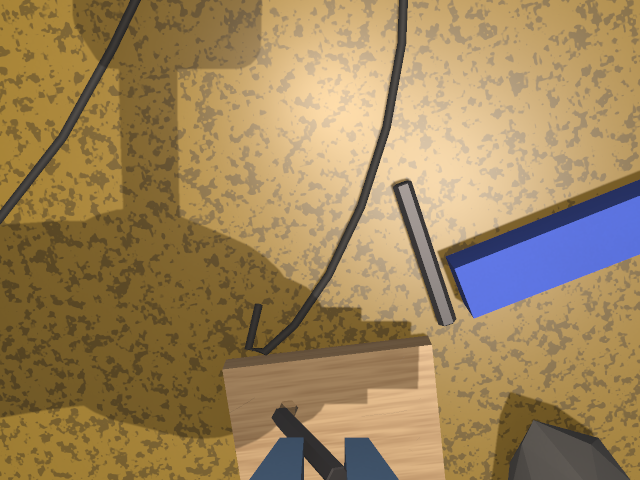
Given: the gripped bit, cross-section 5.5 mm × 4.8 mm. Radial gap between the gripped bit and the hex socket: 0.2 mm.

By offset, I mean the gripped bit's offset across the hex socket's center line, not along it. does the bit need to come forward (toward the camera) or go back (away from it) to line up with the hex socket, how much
back, 3.1 mm

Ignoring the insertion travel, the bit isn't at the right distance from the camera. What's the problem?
It's too close to the camera.

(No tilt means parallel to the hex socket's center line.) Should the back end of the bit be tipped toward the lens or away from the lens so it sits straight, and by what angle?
Away from the lens, 9.1°

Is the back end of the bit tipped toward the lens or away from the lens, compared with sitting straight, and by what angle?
Toward the lens, 9.1°

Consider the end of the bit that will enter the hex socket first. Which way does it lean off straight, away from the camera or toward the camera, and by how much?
Away from the camera, 9.1°

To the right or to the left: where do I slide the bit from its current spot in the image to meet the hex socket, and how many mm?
To the right, 1.8 mm

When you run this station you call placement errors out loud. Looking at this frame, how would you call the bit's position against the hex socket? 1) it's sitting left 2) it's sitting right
1

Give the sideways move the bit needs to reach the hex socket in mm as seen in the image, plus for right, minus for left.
+1.8 mm

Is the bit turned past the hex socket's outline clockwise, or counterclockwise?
clockwise

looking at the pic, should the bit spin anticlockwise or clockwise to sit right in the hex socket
anticlockwise

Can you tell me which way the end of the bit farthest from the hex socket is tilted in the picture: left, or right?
Right

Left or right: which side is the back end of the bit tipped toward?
Right
